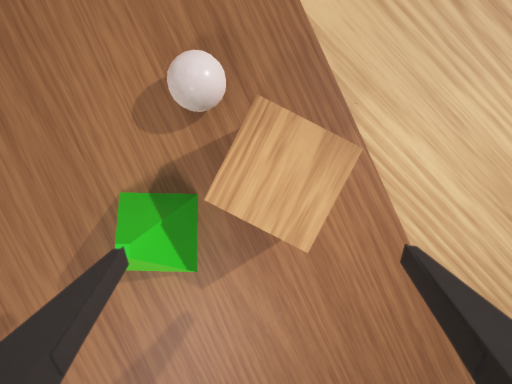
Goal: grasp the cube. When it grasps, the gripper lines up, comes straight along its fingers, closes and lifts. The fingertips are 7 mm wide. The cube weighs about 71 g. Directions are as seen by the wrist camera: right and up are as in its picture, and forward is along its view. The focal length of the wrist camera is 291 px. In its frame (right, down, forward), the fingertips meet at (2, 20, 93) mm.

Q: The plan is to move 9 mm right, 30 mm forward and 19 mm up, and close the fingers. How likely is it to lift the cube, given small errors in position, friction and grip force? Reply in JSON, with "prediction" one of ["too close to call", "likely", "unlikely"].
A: {"prediction": "too close to call"}

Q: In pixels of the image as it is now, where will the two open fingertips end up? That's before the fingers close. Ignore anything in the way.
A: (178, 194) and (386, 191)

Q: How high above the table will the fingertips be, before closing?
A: 47 mm
